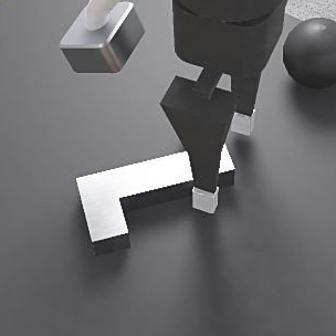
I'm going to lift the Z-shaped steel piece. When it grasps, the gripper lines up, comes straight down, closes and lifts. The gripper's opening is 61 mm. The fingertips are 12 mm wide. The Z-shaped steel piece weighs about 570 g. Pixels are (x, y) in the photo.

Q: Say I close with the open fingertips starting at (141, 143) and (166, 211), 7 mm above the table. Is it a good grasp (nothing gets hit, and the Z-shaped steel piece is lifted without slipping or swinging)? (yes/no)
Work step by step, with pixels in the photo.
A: Way in: clear.
The fingers overlap it by 12 mm from their tips.
Width at the pads: 23 mm
Once gripped, the pads press on it head-on.
Weight: about 570 g
Center of mass: (156, 181), 0 mm horizontally from the middle of where it's gripped
The pads can hold that.
Answer: yes
